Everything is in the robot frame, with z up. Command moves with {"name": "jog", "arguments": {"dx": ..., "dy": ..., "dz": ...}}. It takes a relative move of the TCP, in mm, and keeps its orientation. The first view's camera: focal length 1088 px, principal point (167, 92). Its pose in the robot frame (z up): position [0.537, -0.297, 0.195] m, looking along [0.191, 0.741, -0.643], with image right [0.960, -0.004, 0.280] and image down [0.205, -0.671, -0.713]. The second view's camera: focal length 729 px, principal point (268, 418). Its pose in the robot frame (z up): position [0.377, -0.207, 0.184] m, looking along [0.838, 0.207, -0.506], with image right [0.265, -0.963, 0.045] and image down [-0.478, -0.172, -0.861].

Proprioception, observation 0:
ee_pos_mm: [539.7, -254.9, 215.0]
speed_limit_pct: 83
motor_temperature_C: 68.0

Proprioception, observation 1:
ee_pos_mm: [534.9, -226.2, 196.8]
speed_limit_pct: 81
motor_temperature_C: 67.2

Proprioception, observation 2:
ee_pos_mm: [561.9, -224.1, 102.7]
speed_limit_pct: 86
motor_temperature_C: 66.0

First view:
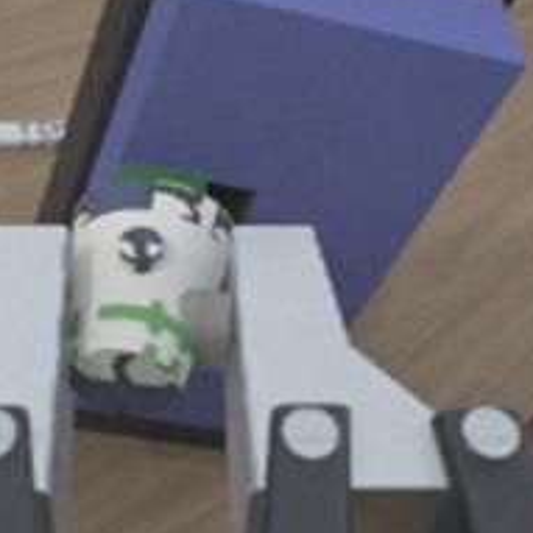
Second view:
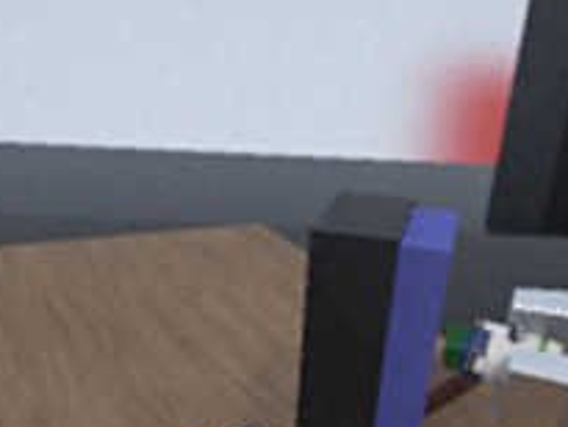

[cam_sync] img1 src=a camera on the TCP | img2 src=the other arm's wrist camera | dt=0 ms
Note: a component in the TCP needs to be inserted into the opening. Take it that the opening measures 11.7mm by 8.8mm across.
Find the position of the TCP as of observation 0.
[539.7, -254.9, 215.0]
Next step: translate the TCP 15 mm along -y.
{"name": "jog", "arguments": {"dx": 0.0, "dy": -15.0, "dz": 0.0}}
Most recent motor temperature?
66.0 C
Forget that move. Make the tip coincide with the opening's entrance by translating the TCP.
{"name": "jog", "arguments": {"dx": 6.1, "dy": 3.2, "dz": -5.2}}
